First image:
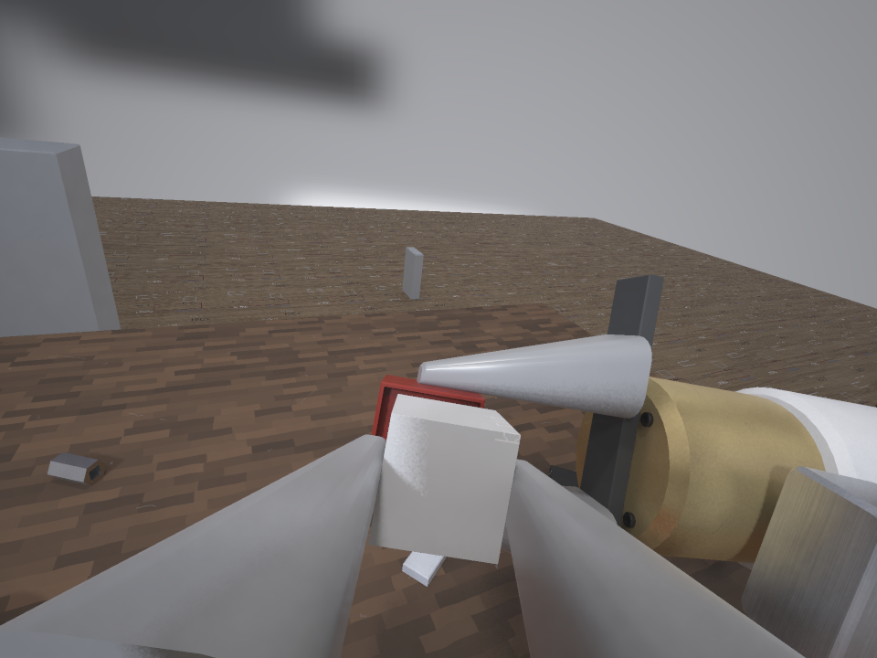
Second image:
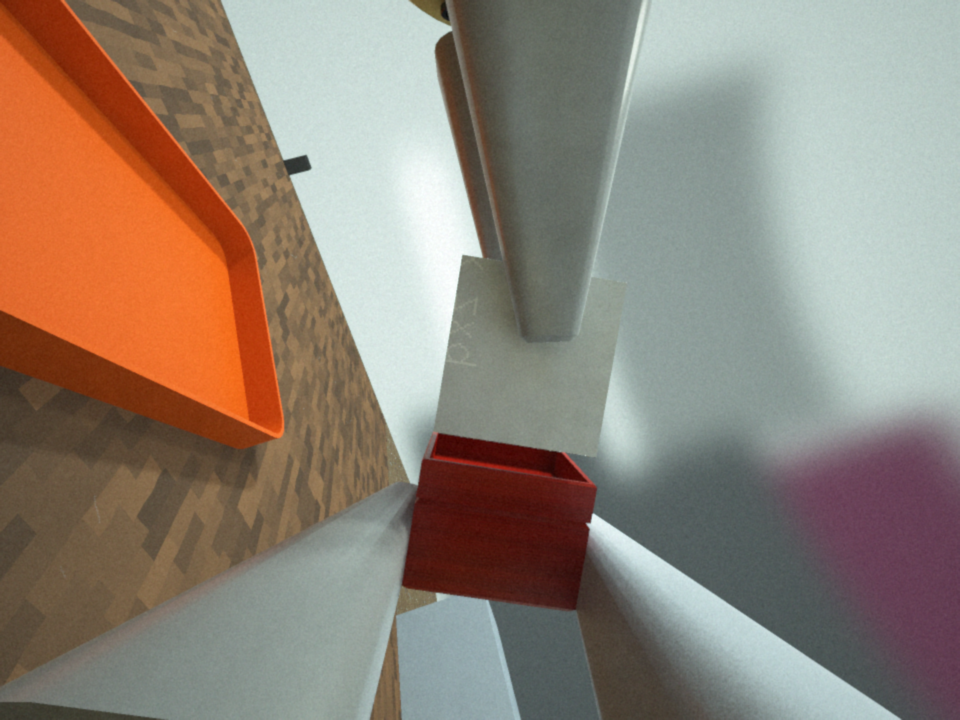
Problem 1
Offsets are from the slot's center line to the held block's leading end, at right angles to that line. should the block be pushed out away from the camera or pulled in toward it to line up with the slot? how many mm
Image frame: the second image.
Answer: pushed out away from the camera, 4 mm
